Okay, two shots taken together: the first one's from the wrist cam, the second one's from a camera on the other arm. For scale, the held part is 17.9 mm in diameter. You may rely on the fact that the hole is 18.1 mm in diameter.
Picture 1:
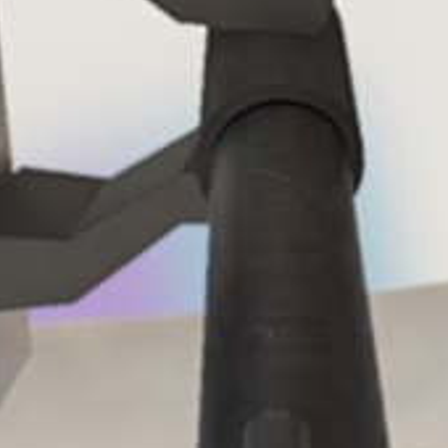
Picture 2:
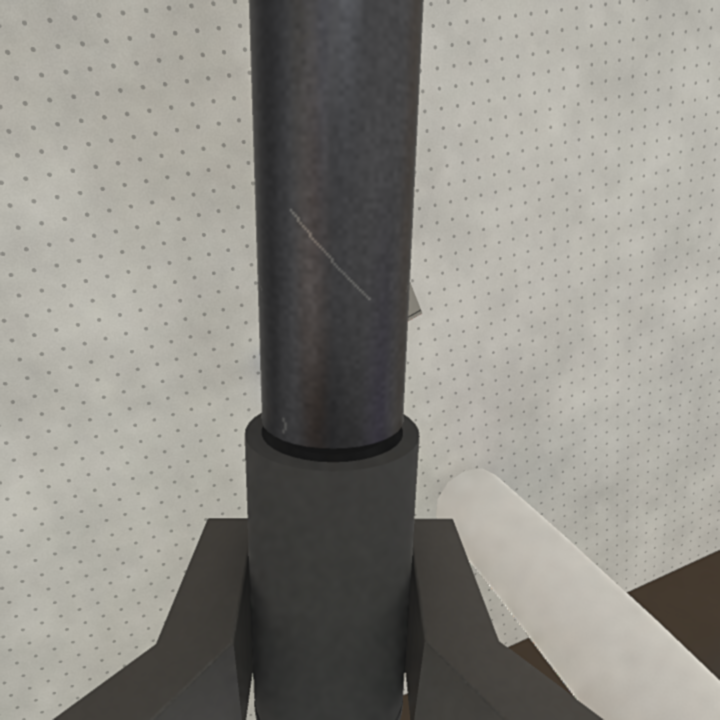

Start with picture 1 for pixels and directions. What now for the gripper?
It's lined up and straight, so guide it straight in.
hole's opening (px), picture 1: [280, 164]
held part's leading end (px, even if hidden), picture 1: [280, 165]
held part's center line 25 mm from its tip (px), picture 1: [284, 259]
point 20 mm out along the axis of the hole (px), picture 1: [283, 238]
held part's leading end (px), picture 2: [332, 428]
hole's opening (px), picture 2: [332, 429]
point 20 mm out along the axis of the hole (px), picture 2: [334, 273]
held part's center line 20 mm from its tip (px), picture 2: [334, 272]
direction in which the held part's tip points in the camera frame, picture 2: [-0.02, 0.95, 0.30]
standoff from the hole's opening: 0.0002 m
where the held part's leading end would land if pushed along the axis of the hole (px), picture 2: [332, 429]
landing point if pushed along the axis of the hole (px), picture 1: [280, 164]
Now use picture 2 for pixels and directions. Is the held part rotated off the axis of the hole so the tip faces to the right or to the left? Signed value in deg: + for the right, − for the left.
0
